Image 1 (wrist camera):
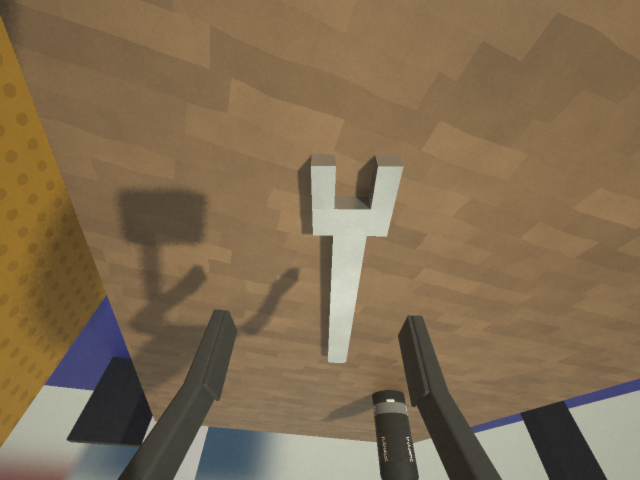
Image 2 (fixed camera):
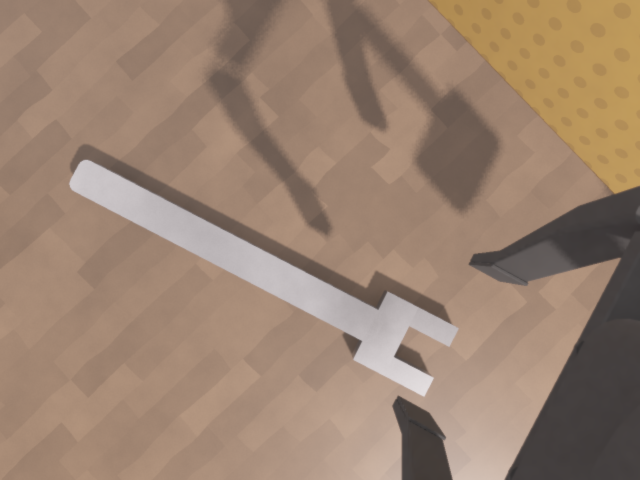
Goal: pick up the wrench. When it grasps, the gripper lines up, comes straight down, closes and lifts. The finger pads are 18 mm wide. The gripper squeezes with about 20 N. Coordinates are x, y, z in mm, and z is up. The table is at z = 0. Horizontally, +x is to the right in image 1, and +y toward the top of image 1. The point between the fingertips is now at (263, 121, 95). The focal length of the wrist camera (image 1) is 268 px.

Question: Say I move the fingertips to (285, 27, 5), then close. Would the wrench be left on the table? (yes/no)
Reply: no

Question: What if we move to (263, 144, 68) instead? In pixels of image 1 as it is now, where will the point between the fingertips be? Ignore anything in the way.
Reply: (319, 243)

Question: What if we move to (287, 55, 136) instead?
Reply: (363, 462)

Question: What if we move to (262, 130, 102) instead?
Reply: (314, 326)

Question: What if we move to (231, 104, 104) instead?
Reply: (248, 357)

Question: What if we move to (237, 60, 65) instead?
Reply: (281, 325)

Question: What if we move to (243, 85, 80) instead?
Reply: (283, 330)

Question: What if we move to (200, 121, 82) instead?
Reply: (187, 294)

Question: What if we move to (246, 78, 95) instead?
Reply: (287, 360)
